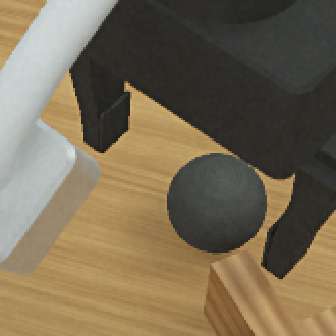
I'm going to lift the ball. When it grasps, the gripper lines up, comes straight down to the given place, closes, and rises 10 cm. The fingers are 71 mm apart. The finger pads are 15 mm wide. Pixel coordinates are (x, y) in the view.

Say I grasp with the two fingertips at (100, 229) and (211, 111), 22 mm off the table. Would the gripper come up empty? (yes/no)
yes
